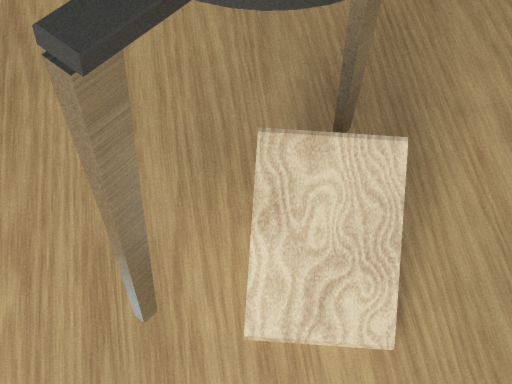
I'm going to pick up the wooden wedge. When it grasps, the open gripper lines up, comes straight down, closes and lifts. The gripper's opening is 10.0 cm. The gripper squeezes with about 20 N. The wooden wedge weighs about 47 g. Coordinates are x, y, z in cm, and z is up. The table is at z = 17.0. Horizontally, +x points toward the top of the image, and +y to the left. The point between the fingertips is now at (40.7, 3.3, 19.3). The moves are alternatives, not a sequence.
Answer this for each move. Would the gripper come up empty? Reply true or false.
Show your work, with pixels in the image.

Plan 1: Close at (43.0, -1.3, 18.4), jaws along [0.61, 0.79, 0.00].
Open fingertips: (268, 121) and (488, 250)
Their height above the table: 1.4 cm
Way in: clear.
The fingers overlap it by 3.1 cm from their tips.
They meet a corner or a slope.
That's too steep for friction to hold.
Answer: true

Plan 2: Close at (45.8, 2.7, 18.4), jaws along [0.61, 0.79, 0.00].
Open fingertips: (173, 71) and (371, 188)
Their height above the table: 1.4 cm
Way in: a finger hits the wooden wedge at (396, 142).
Answer: true

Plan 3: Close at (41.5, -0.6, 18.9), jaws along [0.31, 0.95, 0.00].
Open fingertips: (230, 171) and (493, 243)
Their height above the table: 1.9 cm
Way in: clear.
The fingers overlap it by 2.6 cm from their tips.
Width at the pads: 5.3 cm
Once gripped, the pads press on it about 5° from head-on.
Weight: about 47 g
Center of mass: (324, 228), 1.3 cm horizontally from the middle of where it's gripped
The pads can hold that.
Answer: false
